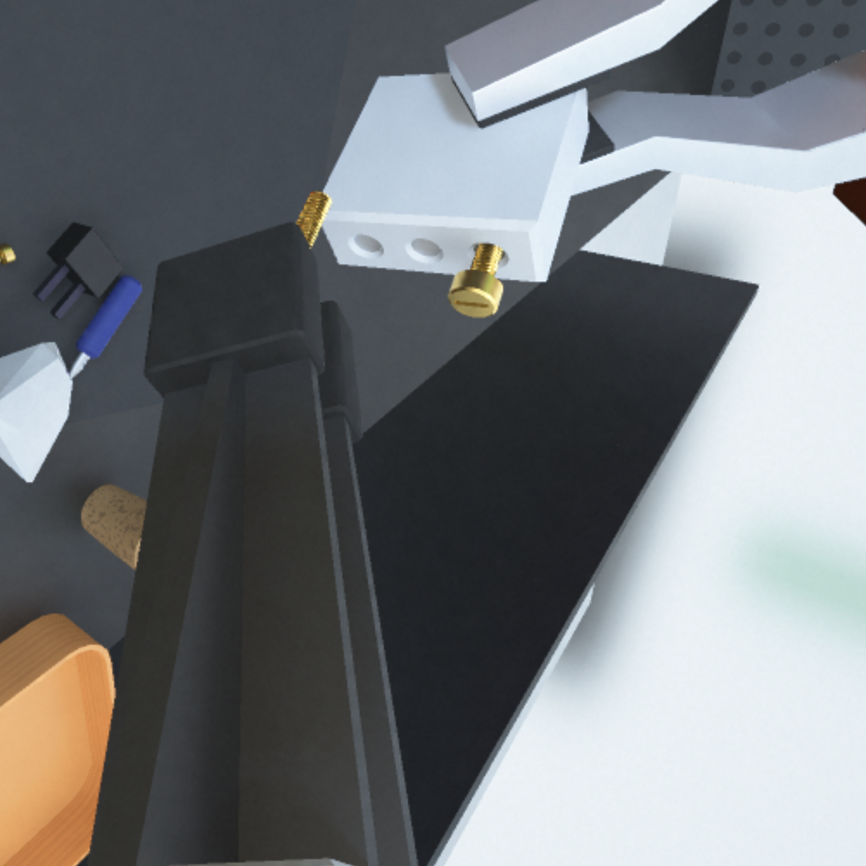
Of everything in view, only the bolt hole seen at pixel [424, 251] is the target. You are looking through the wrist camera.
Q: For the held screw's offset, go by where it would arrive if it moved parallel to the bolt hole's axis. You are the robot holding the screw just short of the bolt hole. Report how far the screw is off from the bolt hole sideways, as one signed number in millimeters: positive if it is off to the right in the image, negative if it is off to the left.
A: -19 mm

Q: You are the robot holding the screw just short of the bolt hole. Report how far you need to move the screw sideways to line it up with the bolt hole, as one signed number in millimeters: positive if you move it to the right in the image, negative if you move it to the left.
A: +19 mm

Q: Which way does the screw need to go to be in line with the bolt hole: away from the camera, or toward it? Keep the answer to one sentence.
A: It needs to go away from the camera.
